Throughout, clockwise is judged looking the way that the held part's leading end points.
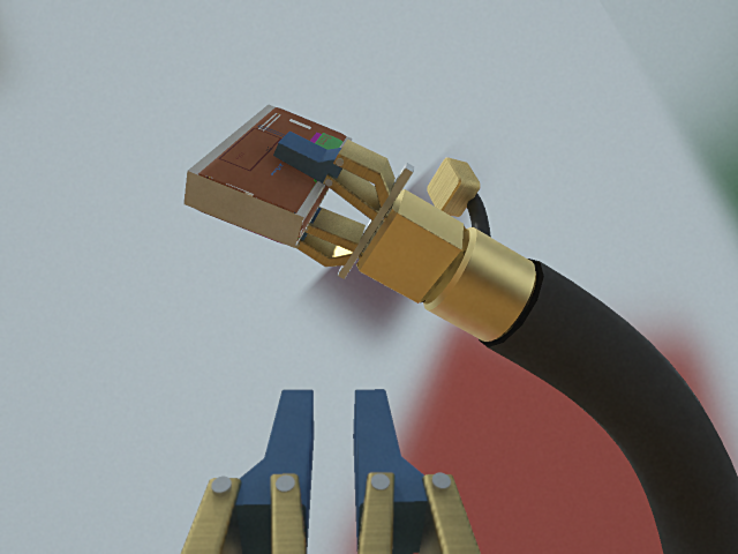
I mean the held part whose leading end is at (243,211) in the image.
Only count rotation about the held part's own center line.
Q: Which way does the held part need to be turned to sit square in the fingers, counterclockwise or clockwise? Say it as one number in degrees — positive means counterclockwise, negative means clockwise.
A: 9
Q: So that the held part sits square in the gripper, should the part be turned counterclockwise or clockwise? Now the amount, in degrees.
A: 9 deg counterclockwise
